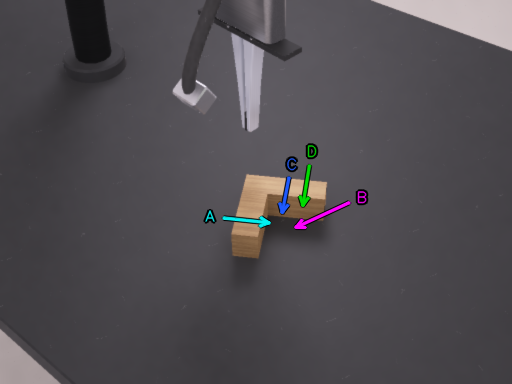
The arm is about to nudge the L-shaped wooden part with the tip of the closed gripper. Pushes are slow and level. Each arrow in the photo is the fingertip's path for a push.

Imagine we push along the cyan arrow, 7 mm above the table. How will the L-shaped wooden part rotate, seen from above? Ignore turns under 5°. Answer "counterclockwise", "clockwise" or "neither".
counterclockwise
